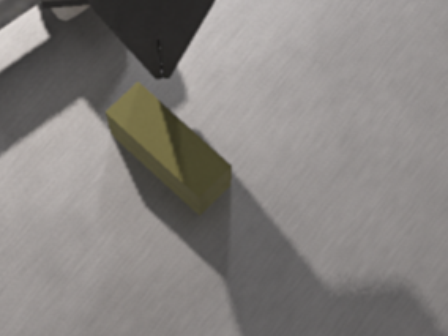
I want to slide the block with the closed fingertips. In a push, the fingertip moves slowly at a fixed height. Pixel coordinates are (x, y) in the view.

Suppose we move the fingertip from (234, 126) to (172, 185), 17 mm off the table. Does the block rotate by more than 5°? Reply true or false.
true
